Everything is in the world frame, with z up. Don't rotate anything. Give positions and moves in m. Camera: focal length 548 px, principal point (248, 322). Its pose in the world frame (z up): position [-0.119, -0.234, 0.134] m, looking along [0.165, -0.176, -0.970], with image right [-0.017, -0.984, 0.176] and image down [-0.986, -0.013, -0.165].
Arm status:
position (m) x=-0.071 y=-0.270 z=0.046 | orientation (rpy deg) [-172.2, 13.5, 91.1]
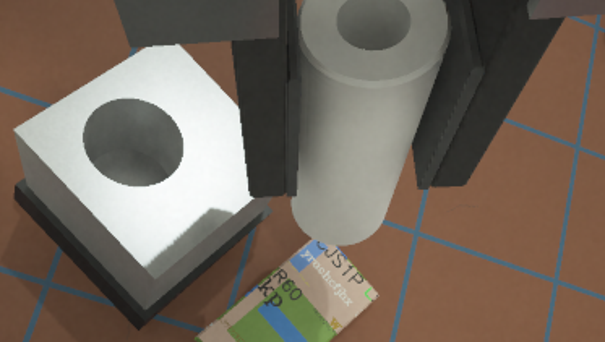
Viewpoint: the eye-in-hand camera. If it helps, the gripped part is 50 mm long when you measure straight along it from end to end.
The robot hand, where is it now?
x=-0.071 y=-0.270 z=0.046
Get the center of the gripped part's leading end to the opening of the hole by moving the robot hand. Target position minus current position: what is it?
x=0.012 y=0.045 z=-0.002
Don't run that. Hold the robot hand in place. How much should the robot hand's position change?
x=0.000 y=0.000 z=0.000
